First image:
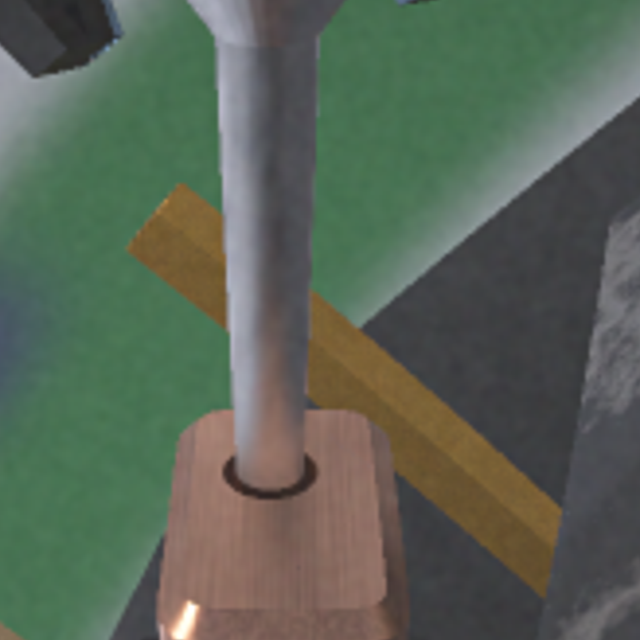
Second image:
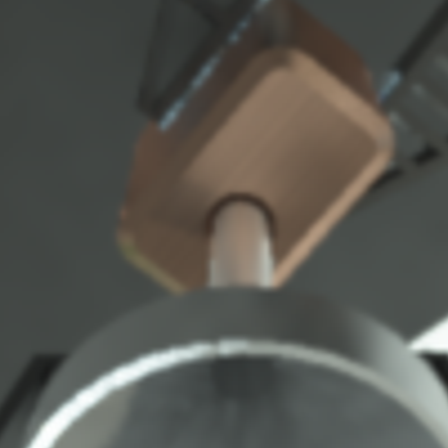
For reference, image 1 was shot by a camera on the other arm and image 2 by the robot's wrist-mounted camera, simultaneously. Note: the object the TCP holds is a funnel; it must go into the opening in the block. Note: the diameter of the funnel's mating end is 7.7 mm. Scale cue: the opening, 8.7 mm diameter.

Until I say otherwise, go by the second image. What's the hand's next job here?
It's lined up and straight, so slide it straight in.
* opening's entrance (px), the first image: (270, 471)
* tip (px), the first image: (270, 470)
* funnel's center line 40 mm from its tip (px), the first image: (267, 29)
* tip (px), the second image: (240, 226)
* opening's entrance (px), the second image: (240, 226)
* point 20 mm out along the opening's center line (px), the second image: (241, 290)
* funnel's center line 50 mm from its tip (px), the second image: (243, 425)
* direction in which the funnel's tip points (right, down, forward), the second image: [0.00, -0.42, 0.91]
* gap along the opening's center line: 0.1 mm
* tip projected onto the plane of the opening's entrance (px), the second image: (240, 226)
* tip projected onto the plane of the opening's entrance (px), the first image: (270, 471)
